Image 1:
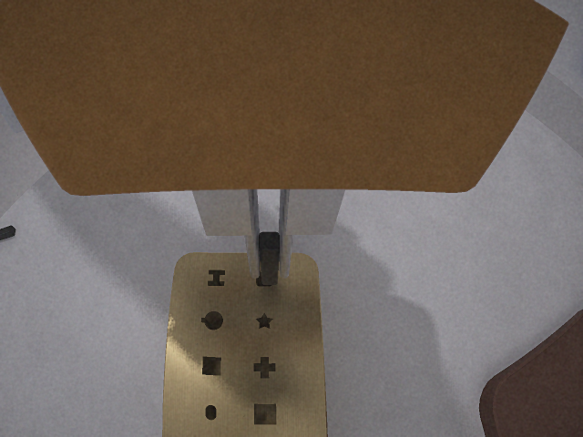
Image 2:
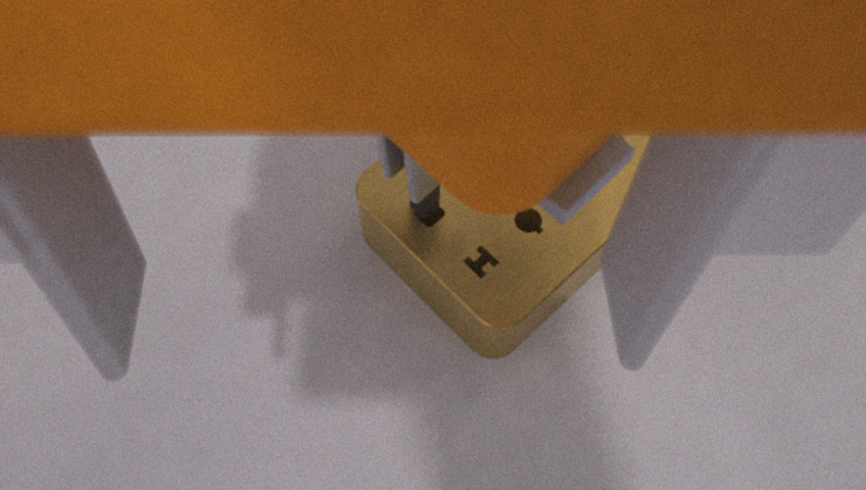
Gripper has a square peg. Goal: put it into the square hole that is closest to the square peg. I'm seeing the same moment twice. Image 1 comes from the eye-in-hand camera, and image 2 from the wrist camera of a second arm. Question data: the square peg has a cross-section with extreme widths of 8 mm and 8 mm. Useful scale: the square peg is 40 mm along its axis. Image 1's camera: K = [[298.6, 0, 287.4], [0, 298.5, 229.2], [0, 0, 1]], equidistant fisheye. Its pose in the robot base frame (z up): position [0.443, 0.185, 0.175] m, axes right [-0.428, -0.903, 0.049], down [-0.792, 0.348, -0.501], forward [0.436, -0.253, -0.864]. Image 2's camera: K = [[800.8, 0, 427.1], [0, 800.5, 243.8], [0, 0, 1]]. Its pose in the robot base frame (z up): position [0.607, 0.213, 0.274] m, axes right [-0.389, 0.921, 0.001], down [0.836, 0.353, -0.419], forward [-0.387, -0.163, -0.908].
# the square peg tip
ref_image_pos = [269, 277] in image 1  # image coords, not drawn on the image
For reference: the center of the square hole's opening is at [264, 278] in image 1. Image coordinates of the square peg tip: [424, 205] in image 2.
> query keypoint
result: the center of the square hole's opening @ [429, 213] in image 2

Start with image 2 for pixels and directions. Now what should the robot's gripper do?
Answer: Shift the square peg 2 mm to the right and 2 mm nearer to the camera. Then guide it straight in.
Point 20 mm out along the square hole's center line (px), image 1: [263, 262]
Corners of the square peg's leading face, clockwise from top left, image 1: [262, 271], [276, 271], [277, 284], [262, 284]
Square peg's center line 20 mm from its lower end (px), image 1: [269, 261]
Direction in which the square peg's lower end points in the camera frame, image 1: [-0.05, 0.50, 0.86]
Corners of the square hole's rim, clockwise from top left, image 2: [412, 212], [430, 197], [447, 213], [429, 228]
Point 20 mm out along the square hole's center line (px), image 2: [429, 184]
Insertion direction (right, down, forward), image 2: [0.00, 0.42, 0.91]
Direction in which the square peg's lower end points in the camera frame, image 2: [0.00, 0.42, 0.91]
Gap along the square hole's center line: 1 mm
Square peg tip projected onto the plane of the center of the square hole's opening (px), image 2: [424, 207]
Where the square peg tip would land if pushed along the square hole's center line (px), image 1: [269, 278]
